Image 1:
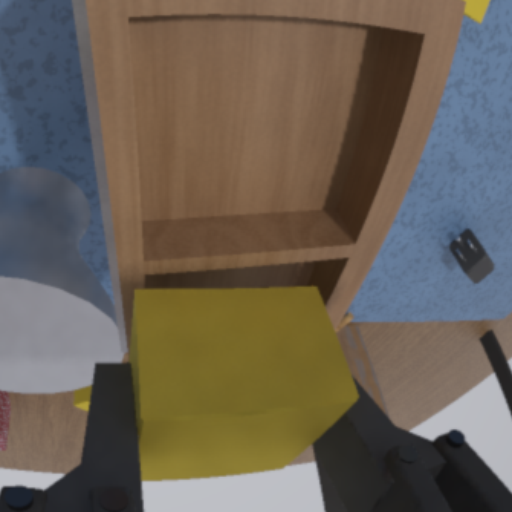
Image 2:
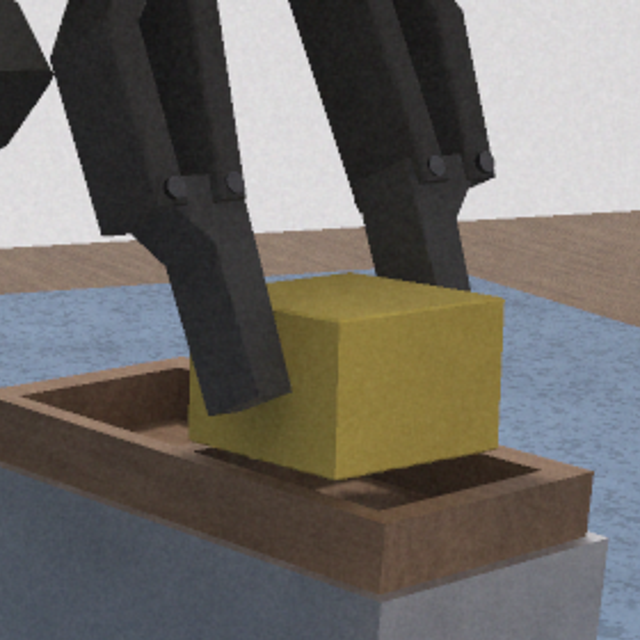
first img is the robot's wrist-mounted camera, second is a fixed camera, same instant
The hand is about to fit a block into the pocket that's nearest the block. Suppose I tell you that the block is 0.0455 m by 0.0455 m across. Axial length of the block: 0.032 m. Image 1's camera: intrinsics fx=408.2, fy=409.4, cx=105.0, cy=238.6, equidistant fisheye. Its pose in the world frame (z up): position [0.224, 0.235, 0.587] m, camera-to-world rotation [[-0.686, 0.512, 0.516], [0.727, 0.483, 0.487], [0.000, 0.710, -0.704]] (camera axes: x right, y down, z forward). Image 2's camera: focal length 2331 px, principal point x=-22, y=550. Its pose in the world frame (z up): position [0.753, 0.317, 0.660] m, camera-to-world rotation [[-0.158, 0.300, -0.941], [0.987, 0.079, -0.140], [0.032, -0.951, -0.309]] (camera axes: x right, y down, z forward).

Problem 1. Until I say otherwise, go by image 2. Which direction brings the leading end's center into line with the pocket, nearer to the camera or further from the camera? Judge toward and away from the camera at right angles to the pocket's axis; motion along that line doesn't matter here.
Further
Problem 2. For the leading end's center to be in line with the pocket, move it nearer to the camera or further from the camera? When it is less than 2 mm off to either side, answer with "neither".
Further
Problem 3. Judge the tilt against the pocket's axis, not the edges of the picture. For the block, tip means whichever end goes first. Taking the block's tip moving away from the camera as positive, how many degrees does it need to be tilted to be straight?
2°
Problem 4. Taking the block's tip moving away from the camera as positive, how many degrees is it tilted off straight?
-2°
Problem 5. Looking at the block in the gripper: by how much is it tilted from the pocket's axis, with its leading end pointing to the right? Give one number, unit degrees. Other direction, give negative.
3
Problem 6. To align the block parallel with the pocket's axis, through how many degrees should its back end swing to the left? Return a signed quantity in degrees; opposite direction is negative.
-3
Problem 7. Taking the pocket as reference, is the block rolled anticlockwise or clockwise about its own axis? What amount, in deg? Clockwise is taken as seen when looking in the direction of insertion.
Clockwise, 6 deg
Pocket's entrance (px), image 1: x=237, y=326
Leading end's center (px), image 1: x=212, y=342
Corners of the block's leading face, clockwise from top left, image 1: x=137, y=289, x=312, y=286, x=263, y=377, x=128, y=382
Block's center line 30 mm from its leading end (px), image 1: x=229, y=444
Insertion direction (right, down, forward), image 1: [0.00, -0.71, 0.70]
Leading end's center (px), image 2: x=341, y=446
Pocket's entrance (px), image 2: x=366, y=460
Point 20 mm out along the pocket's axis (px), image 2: x=374, y=369
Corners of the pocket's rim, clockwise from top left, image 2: x=192, y=451, x=355, y=417, x=542, y=470, x=379, y=511
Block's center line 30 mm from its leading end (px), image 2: x=345, y=304
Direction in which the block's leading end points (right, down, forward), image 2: [0.01, 0.96, 0.26]
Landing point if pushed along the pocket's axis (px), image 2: x=339, y=466
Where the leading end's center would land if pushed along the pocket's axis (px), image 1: x=210, y=328
